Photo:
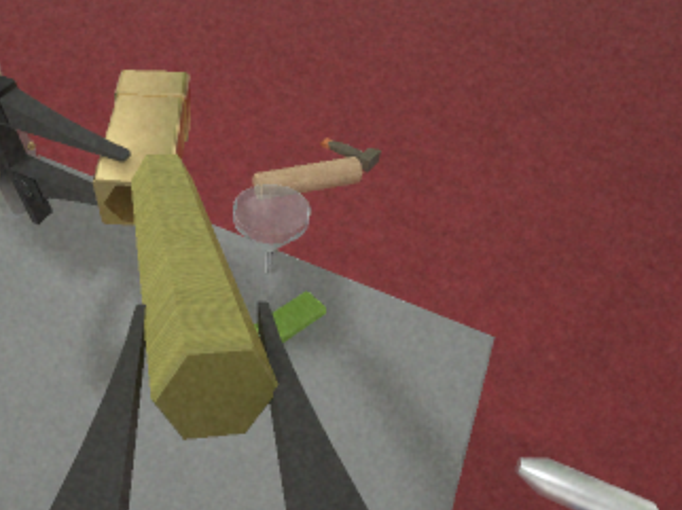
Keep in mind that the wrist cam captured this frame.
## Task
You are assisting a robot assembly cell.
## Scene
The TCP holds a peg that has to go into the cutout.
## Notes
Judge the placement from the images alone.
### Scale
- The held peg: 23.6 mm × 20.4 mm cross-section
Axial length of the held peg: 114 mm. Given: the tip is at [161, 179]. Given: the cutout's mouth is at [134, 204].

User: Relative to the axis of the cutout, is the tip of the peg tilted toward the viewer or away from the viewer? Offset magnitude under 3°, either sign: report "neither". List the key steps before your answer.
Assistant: If it were straight, the peg would be seen about 47° from end-on
It's seen about 20° from end-on
Its tail end leans 47 - 20 = 27° toward the viewer, so its tip points away from the viewer
Answer: Away

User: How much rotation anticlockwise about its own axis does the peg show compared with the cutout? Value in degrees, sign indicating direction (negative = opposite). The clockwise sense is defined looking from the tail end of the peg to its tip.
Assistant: -3

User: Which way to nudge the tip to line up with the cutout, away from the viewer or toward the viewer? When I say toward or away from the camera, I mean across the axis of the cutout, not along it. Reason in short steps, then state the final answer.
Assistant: Tip at [161, 179], cutout at [134, 204]
Gap along the axis ≈ 7.7 mm
Pushed straight in, it lands at [164, 165]
Its miss has a component of 44.1 px toward the viewer
Scale that way ≈ 1.63 px/mm
Offset = 44.1 / 1.63 = 27.1 mm
Answer: Away

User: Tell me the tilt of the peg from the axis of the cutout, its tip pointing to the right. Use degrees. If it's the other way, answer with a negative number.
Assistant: -7

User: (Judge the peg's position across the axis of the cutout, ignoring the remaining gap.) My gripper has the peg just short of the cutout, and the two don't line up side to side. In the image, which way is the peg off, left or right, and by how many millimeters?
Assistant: Right, 8.9 mm
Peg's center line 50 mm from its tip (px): [176, 236]
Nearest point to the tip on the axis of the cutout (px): [132, 218]
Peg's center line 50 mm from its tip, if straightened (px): [143, 291]
